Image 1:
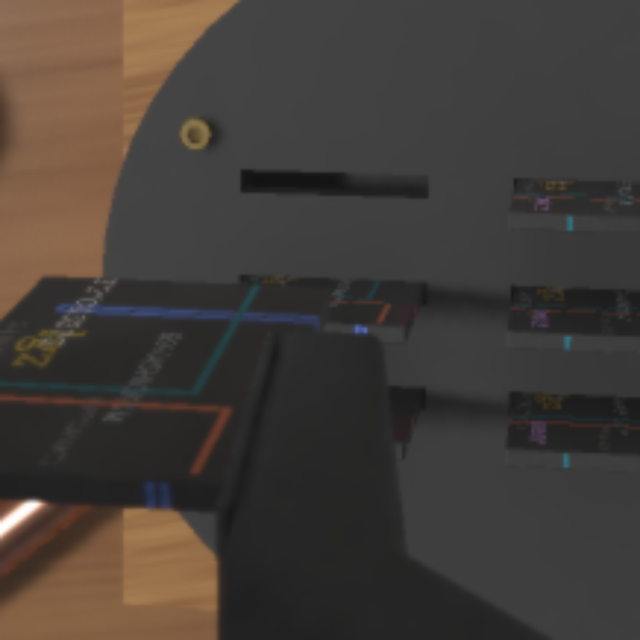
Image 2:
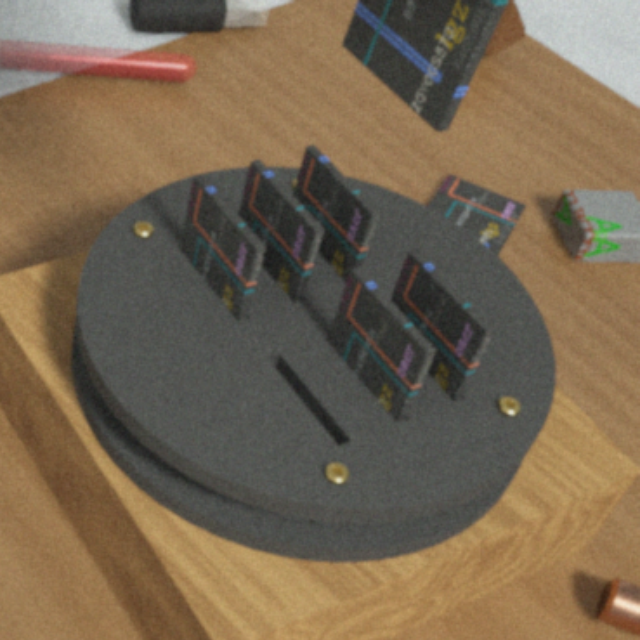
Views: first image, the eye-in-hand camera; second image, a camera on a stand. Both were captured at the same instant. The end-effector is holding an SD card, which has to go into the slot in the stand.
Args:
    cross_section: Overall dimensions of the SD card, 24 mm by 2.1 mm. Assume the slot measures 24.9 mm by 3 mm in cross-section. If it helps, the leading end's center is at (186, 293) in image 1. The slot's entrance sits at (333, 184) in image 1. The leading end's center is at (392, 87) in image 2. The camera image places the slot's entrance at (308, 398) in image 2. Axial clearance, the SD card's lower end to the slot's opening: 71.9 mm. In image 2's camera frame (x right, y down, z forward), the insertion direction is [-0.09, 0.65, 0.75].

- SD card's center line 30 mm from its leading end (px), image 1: (61, 473)
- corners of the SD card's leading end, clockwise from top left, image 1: (44, 275), (331, 287), (331, 311), (46, 298)
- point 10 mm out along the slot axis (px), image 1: (319, 198)
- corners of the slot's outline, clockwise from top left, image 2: (267, 357), (279, 353), (351, 441), (338, 445)
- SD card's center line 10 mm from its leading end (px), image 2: (417, 26)
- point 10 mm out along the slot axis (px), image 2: (320, 363)
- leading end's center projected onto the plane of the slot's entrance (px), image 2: (289, 403)
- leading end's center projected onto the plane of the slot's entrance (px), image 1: (335, 151)

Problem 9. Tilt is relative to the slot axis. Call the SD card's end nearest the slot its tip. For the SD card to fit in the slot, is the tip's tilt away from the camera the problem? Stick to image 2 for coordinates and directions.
No

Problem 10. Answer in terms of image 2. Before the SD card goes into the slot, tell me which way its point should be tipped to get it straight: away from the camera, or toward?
Away

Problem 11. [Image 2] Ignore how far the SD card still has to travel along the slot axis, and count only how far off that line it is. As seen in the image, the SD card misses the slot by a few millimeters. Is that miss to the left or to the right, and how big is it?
To the left, 3 mm

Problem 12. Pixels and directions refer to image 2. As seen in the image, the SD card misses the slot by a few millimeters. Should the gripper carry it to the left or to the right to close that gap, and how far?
To the right, 3 mm

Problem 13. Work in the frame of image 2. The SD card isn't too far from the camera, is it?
No, it isn't.

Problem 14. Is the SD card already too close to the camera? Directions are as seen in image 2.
Yes
